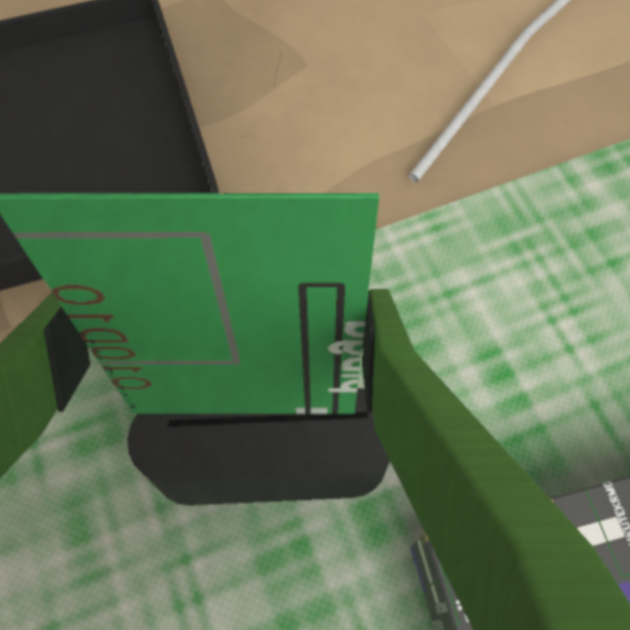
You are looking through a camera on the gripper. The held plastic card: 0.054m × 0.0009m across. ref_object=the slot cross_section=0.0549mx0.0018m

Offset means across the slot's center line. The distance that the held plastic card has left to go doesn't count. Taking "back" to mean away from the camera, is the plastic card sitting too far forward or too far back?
too far forward

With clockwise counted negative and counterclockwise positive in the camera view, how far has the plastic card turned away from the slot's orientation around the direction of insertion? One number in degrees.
-3°

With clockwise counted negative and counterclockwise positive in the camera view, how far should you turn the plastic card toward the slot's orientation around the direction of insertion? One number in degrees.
+3°

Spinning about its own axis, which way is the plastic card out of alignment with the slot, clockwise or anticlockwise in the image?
It's out clockwise.

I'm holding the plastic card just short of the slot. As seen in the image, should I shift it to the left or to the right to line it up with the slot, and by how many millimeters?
To the right, 5.6 mm

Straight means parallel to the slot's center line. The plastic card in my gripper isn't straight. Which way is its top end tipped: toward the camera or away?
Away from the camera.
